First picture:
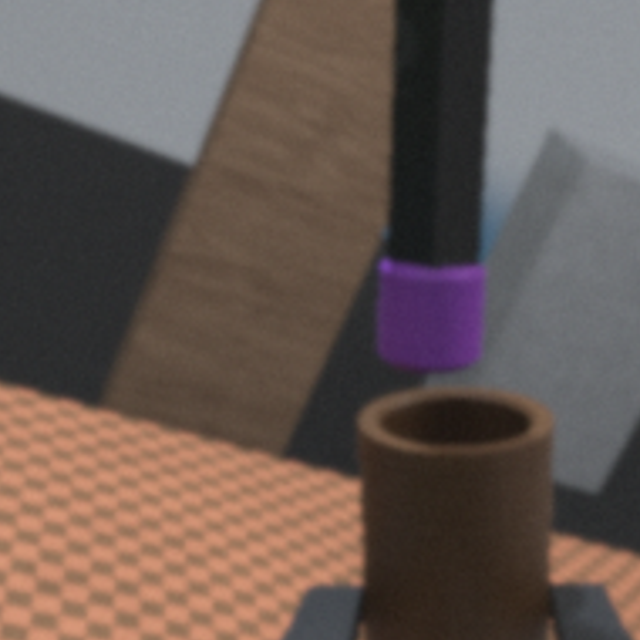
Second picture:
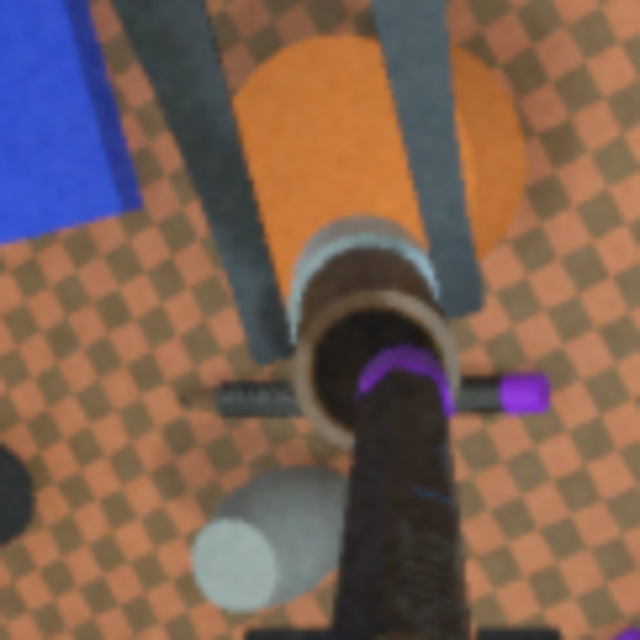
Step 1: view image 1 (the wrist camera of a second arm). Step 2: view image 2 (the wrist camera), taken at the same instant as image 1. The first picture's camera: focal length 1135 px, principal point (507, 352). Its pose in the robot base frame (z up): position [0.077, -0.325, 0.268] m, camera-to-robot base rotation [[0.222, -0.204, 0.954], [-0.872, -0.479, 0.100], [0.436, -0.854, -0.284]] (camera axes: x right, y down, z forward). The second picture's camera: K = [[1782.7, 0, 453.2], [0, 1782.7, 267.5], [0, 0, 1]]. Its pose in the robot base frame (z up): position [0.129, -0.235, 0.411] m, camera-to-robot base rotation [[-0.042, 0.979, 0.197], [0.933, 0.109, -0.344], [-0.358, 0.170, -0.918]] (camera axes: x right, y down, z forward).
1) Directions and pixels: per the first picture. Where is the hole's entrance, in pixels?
(456, 417)
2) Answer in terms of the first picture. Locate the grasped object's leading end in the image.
(429, 361)
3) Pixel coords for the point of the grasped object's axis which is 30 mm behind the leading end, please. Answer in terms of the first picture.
(442, 47)
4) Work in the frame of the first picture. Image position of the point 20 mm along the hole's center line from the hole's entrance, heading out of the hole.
(456, 216)
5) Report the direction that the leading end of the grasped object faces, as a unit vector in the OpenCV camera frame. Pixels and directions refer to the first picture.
[-0.06, 0.96, 0.28]
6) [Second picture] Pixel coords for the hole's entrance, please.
(376, 372)
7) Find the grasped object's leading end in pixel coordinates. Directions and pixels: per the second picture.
(404, 389)
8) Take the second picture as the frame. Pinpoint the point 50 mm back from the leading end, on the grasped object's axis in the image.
(404, 515)
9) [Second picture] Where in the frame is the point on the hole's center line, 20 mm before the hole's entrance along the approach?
(382, 408)
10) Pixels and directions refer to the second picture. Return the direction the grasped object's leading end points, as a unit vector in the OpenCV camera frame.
[-0.03, -0.15, 0.99]
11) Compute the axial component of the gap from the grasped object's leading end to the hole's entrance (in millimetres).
5.3 mm
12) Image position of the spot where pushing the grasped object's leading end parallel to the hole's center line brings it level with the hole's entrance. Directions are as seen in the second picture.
(402, 380)
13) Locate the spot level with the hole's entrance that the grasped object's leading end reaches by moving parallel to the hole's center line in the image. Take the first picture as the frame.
(430, 412)
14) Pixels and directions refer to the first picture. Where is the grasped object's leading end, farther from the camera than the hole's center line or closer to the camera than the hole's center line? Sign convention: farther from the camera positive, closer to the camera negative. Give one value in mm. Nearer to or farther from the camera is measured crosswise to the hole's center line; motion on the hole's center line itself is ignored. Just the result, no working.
1.7
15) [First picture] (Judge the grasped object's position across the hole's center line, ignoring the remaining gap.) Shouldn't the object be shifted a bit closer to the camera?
Yes
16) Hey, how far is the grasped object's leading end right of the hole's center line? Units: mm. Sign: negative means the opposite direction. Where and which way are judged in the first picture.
-2.6
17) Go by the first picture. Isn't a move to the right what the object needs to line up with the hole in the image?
Yes
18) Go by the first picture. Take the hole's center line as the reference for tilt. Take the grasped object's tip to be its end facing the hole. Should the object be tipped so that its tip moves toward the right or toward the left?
Its tip should move toward the right.
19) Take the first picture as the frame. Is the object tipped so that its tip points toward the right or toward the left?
Its tip points toward the left.
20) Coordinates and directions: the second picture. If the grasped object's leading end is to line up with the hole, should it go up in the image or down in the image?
up
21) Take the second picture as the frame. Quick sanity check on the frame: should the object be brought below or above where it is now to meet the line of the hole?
Above
